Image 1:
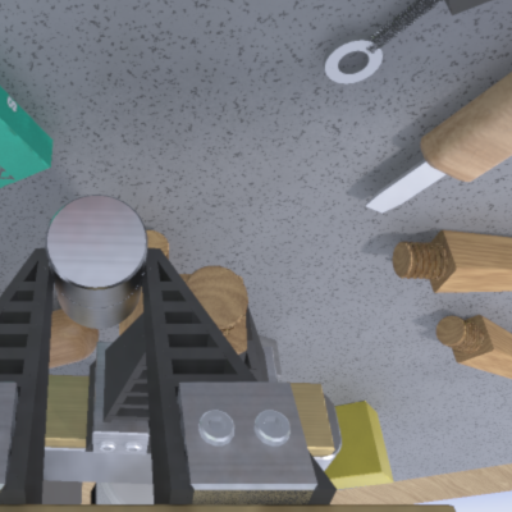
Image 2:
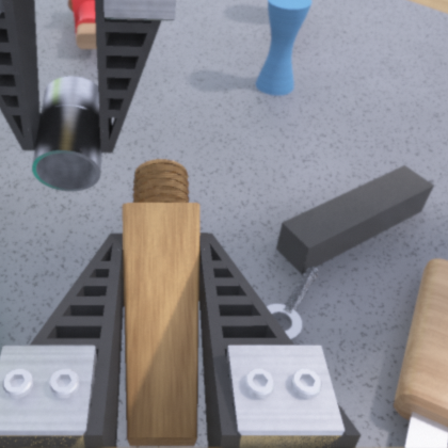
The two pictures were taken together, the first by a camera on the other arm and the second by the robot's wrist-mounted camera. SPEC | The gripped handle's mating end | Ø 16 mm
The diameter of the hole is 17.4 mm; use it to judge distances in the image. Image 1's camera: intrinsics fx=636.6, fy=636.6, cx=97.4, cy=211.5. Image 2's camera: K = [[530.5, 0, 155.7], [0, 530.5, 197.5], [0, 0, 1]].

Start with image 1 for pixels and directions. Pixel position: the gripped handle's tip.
[215, 296]

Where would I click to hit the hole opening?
[98, 287]

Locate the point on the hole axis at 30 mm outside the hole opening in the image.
[100, 320]

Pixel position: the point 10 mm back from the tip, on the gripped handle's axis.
[209, 306]

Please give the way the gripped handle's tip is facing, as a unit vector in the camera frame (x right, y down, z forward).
[-0.02, -0.38, -0.93]

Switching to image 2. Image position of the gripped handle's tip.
[160, 173]

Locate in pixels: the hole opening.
[66, 172]

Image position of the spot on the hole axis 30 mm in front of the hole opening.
[55, 264]

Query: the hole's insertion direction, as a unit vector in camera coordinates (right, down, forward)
[0.00, -0.83, 0.56]

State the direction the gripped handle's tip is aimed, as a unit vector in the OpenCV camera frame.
[0.00, -0.85, 0.53]

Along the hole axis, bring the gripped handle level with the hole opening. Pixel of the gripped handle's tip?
[160, 169]

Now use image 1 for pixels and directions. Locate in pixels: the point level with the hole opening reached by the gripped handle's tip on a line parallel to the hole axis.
[216, 294]

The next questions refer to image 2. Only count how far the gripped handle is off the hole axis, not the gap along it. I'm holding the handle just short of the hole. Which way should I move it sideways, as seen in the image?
Left.

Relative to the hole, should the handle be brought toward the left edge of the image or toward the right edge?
It should be brought toward the left edge.

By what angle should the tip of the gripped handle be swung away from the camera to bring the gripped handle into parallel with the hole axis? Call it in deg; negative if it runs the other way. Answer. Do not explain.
2

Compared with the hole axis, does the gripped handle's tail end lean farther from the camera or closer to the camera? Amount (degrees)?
2° farther

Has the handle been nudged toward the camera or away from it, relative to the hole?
Toward it

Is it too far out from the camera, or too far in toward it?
Too far in toward the camera, 4.0 mm.

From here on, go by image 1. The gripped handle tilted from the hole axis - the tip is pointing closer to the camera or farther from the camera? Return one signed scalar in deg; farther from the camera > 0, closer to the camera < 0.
-2
